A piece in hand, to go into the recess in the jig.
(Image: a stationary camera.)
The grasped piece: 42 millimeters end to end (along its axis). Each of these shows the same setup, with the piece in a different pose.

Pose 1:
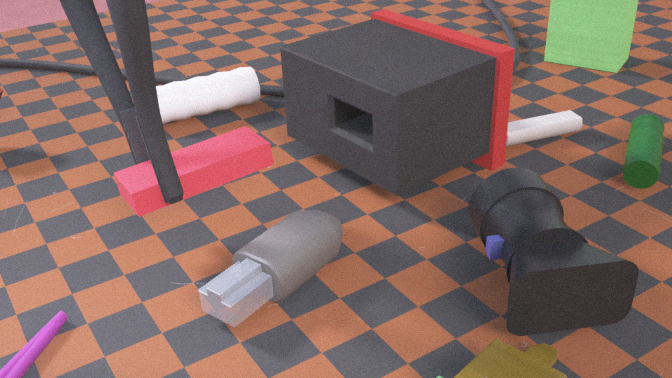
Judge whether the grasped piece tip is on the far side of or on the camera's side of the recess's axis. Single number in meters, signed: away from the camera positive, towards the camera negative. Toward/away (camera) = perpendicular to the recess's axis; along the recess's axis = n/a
0.0075

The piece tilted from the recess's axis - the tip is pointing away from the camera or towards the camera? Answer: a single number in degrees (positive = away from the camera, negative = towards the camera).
-7

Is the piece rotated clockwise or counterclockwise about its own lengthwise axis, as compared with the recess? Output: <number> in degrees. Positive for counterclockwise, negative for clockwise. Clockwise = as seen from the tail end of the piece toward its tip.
3

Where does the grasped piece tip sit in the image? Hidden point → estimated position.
(260, 144)

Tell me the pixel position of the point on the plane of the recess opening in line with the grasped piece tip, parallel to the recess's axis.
(333, 117)

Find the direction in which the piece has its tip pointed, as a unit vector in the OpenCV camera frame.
[0.84, -0.35, 0.42]

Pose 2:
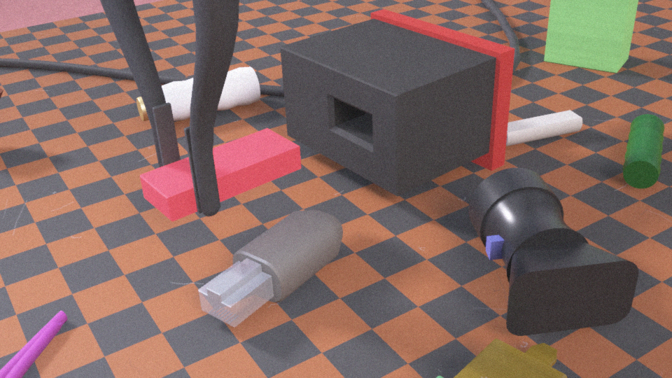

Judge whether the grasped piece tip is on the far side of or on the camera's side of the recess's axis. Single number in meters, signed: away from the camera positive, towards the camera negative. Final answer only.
0.0000

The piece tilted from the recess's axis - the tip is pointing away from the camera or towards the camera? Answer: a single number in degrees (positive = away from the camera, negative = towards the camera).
0

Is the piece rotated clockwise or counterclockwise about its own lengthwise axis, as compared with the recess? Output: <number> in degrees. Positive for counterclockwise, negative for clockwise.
0

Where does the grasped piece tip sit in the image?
(284, 147)

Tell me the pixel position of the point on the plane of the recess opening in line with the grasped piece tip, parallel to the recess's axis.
(349, 122)

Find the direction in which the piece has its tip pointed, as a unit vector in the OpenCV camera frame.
[0.78, -0.35, 0.52]

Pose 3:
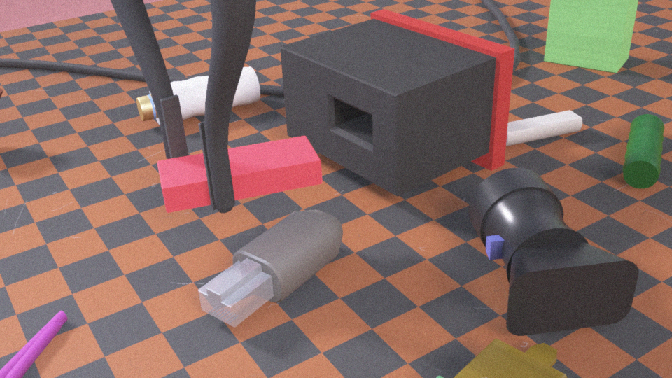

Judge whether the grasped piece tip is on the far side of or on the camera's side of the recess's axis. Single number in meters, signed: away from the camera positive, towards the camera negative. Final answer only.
-0.0137

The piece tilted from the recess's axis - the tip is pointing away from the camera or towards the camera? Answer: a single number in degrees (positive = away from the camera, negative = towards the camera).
-19

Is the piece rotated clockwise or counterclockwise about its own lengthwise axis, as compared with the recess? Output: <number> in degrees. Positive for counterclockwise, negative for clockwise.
1

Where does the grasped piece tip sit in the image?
(314, 159)

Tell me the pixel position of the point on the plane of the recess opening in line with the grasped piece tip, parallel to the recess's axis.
(381, 131)

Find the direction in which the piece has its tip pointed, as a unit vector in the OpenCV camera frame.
[0.96, -0.18, 0.22]

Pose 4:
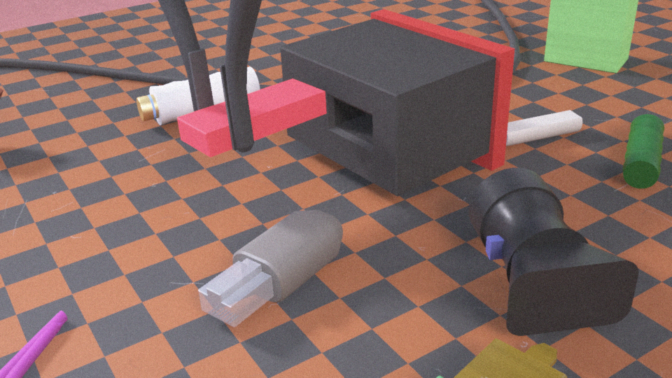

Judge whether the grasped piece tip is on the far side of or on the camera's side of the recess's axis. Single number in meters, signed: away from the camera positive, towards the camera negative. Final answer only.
0.0055

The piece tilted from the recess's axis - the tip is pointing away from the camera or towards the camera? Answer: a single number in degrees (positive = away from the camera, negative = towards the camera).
1

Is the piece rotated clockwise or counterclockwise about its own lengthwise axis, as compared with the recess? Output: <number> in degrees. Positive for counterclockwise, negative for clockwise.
2

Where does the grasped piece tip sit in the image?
(310, 95)

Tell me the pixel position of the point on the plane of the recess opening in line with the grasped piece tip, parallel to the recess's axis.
(327, 89)

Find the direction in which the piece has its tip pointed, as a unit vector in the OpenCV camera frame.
[0.76, -0.35, 0.54]

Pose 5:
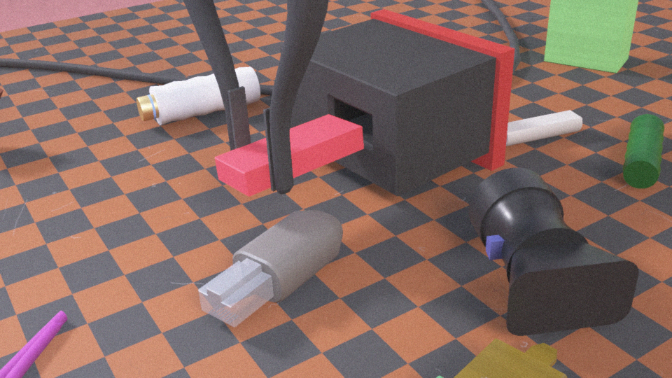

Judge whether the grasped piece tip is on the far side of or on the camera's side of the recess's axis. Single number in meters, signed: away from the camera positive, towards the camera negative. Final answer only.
-0.0011

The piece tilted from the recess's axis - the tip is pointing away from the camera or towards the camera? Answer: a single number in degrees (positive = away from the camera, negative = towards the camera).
0

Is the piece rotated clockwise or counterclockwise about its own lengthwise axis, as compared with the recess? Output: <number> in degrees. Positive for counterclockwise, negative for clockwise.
5

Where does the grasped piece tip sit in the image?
(346, 130)

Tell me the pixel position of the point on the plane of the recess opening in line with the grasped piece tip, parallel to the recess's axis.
(353, 127)

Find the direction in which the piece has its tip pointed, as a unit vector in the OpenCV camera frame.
[0.78, -0.35, 0.52]

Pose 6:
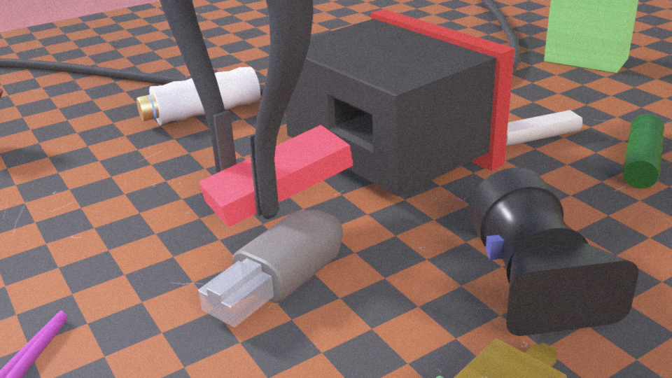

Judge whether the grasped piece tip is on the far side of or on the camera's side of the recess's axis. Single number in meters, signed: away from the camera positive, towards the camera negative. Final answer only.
-0.0032

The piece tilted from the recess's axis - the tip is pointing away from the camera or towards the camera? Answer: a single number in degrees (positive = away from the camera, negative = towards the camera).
-11

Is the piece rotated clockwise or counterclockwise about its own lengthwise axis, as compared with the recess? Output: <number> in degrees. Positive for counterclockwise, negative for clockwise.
0

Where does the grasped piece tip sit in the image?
(337, 144)

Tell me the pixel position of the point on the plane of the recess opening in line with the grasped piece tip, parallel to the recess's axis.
(360, 135)

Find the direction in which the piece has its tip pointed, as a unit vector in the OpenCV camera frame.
[0.83, -0.42, 0.35]

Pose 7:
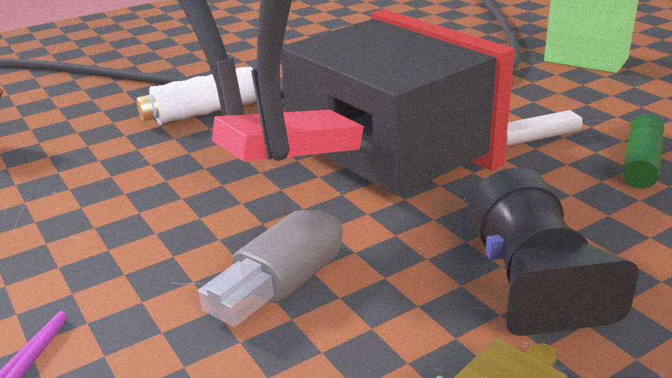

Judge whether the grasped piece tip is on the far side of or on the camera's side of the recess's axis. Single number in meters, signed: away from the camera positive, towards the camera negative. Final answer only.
-0.0025

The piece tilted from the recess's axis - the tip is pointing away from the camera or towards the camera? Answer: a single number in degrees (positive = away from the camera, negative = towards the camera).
8

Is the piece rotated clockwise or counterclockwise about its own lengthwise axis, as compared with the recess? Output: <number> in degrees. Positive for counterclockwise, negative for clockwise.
0

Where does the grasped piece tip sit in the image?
(345, 129)

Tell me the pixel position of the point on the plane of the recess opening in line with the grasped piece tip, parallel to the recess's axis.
(355, 124)

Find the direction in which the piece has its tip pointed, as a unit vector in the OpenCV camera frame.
[0.76, -0.12, 0.64]

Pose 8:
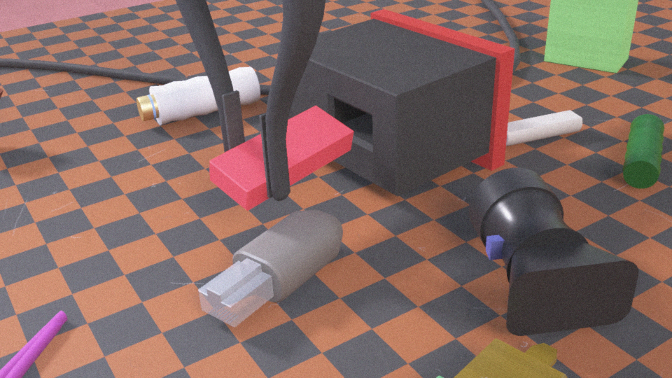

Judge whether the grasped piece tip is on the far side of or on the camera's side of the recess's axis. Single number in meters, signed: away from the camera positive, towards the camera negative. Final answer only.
-0.0003

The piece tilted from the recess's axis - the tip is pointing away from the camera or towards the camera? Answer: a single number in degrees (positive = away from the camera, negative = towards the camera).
5

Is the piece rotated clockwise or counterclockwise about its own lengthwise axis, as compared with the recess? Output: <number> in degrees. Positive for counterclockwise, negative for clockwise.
-15

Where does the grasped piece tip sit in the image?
(333, 127)

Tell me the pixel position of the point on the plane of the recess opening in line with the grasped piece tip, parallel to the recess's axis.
(349, 121)

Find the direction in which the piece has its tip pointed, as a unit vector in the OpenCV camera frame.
[0.69, -0.43, 0.58]
